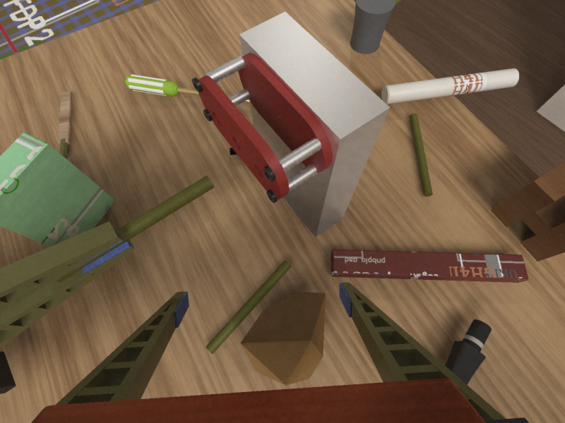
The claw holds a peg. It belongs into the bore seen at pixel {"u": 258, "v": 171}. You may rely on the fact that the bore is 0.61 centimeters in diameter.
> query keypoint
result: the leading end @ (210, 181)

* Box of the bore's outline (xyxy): [254, 164, 263, 177]
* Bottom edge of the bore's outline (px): (262, 177)
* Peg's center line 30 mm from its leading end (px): (146, 220)
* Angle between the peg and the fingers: 2°
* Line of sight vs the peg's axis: 84°
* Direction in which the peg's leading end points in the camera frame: [0.81, -0.54, 0.23]
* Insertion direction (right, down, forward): [0.81, -0.54, 0.22]
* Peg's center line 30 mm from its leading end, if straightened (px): (146, 220)
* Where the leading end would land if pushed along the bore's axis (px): (245, 160)
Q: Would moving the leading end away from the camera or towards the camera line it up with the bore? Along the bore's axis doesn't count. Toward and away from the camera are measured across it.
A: Towards
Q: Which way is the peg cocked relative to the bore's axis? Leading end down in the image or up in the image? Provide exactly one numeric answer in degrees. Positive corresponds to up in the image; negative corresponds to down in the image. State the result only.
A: 0
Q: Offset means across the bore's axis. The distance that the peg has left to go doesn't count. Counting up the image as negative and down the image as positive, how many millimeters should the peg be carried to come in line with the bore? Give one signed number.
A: +7 mm
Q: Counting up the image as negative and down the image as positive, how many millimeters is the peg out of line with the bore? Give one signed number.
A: -7 mm
